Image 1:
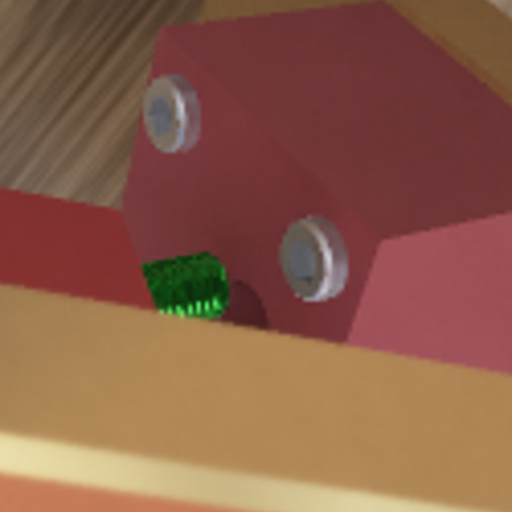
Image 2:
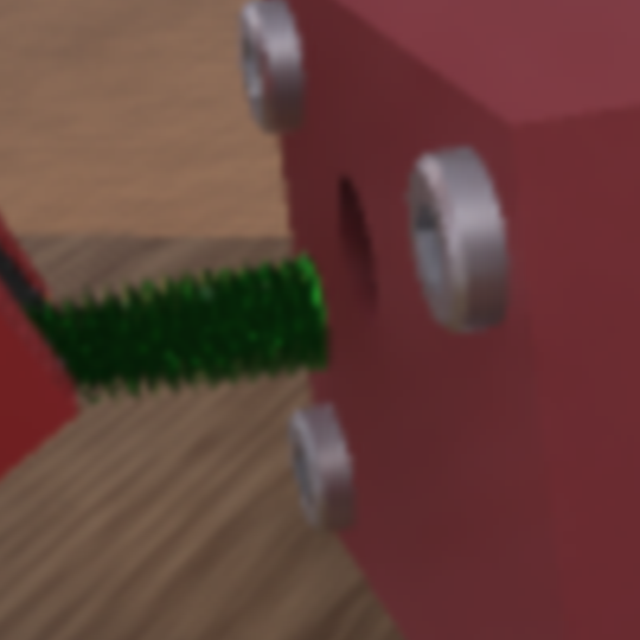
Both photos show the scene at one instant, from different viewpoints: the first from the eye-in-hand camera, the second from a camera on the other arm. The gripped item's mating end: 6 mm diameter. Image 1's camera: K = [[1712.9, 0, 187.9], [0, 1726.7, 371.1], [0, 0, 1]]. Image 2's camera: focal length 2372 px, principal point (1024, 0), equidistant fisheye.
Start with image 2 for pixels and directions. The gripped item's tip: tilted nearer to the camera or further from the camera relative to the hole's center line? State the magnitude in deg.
2 deg nearer

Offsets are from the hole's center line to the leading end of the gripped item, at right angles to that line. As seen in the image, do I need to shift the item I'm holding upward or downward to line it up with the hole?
upward

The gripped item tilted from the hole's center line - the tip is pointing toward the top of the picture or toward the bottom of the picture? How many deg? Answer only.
1 deg down

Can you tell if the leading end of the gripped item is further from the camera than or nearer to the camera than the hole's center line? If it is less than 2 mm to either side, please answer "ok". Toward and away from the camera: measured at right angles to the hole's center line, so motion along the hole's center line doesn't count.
further

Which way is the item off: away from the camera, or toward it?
away
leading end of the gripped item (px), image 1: (211, 285)
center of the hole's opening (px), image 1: (244, 321)
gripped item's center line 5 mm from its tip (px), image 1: (164, 294)
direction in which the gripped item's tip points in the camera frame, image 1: [0.81, -0.18, 0.56]
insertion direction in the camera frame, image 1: [0.82, -0.20, 0.53]
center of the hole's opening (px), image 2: (356, 249)
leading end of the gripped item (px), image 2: (317, 311)
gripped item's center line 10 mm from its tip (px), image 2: (114, 342)
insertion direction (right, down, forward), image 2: [0.87, -0.13, 0.47]
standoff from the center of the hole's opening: 1.9 mm
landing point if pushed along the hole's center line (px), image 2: (355, 305)
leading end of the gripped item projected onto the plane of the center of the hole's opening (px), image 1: (228, 281)

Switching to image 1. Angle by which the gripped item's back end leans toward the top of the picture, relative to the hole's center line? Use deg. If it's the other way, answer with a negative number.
1
